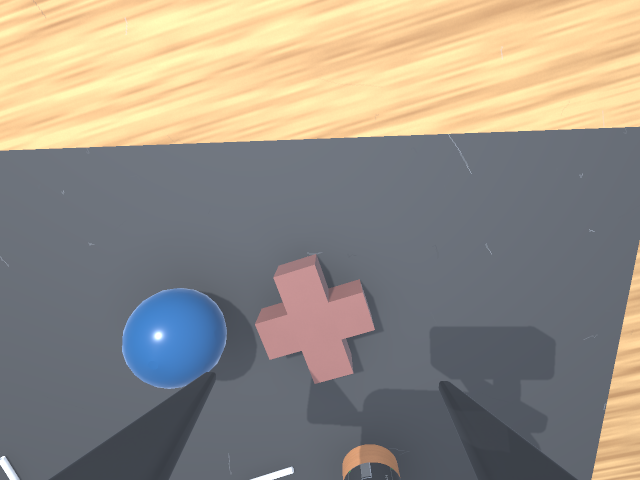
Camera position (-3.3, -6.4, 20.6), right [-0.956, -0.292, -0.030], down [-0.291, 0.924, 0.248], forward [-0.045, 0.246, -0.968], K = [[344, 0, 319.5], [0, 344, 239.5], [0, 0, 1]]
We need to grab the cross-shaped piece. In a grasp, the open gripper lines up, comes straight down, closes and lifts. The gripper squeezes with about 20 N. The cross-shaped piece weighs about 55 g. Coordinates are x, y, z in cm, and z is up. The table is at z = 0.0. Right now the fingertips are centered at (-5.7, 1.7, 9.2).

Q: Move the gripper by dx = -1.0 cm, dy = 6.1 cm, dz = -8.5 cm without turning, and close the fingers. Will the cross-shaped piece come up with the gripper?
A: No

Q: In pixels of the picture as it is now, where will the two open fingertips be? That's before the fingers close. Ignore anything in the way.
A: (251, 376) and (379, 381)
